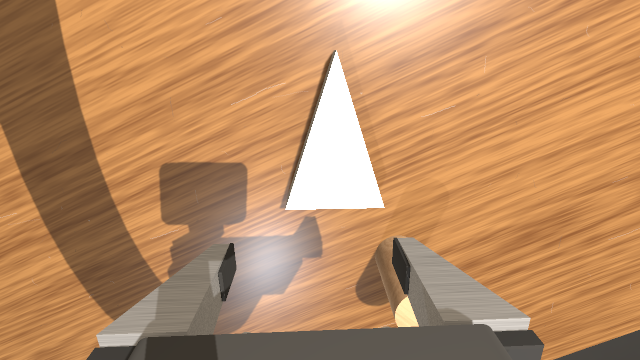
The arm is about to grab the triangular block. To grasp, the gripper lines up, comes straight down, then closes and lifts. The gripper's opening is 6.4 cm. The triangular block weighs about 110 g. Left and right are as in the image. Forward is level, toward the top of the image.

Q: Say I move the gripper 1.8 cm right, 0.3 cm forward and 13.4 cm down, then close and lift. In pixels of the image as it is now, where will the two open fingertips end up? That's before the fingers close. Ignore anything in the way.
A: (293, 156) and (376, 154)

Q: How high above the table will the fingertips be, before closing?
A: 1.5 cm

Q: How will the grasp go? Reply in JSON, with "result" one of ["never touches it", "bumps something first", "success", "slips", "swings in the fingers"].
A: {"result": "success"}
